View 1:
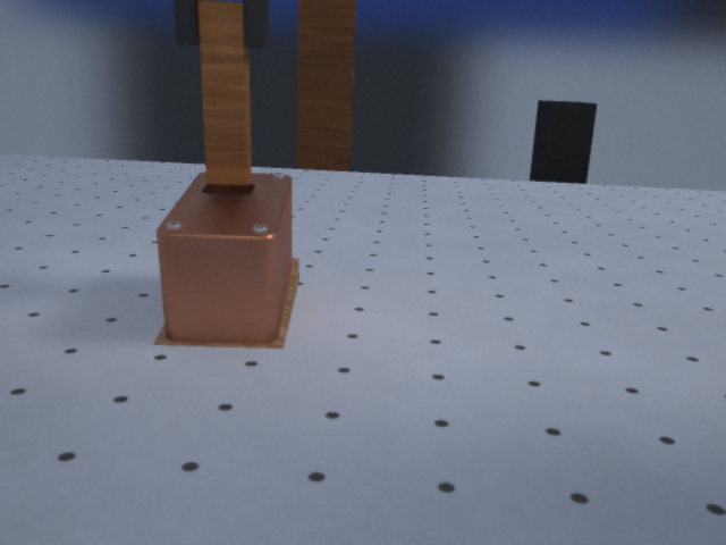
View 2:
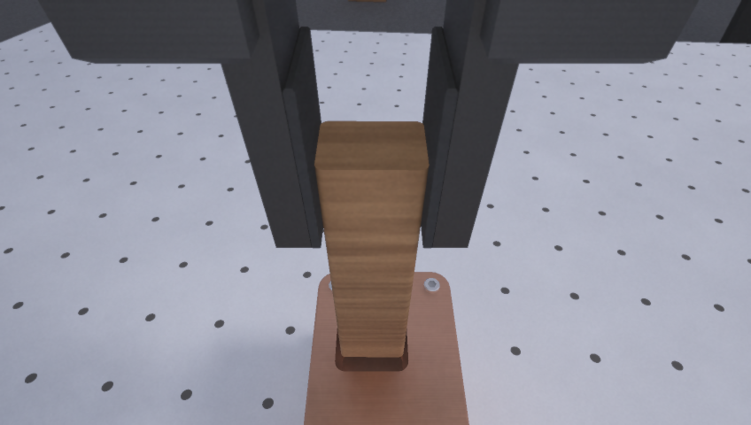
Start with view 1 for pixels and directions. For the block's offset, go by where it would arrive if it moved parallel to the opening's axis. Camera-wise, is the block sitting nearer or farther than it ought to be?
farther
